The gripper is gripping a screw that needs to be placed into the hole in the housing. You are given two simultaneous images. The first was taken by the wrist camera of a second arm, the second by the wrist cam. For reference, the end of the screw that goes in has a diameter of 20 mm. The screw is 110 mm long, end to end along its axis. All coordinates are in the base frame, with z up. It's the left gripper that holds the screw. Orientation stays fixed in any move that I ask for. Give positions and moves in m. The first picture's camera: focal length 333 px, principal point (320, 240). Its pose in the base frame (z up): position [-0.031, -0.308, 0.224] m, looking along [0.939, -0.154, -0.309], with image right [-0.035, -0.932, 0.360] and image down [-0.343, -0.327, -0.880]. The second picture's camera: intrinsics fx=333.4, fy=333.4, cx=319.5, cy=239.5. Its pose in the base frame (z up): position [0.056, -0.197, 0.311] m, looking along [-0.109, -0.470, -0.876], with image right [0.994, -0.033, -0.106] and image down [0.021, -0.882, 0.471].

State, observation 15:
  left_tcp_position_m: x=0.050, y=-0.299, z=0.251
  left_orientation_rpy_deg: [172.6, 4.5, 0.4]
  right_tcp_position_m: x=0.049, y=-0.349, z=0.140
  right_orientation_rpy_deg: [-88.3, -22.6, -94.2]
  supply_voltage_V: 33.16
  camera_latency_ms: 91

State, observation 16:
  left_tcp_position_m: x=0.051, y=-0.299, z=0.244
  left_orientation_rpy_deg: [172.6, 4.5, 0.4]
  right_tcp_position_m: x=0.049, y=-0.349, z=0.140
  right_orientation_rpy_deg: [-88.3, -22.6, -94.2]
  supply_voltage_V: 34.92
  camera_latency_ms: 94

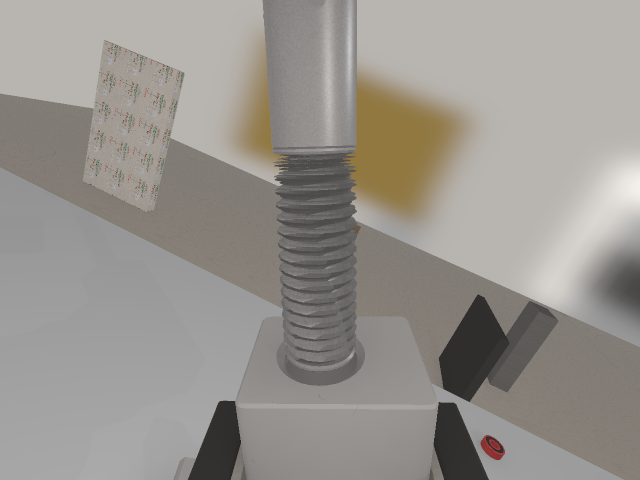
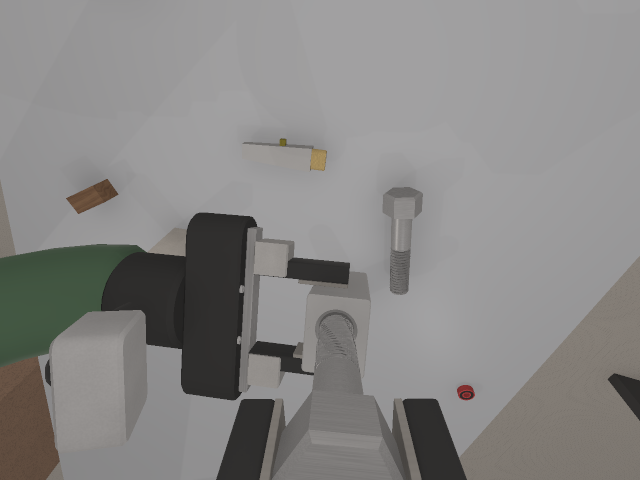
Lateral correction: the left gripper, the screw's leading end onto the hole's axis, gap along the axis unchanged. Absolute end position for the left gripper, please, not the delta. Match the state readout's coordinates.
x=0.051, y=-0.299, z=0.244
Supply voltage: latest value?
34.92 V
